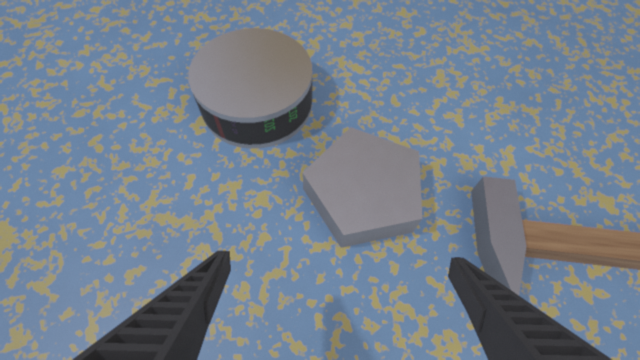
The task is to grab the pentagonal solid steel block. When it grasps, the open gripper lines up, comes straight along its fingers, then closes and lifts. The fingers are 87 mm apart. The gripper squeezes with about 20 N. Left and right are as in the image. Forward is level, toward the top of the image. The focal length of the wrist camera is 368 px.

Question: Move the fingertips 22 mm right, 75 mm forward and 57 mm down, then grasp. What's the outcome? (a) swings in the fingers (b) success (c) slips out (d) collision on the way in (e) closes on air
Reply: b

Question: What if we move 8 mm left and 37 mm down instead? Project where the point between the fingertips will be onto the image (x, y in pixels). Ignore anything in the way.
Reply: (318, 285)

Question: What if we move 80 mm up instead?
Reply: (366, 151)

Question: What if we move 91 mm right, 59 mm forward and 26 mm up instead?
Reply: (556, 108)

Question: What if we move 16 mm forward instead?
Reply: (339, 226)

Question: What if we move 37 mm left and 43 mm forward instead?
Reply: (256, 169)

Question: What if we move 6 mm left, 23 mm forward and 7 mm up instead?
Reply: (325, 204)

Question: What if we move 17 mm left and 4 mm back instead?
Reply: (298, 272)
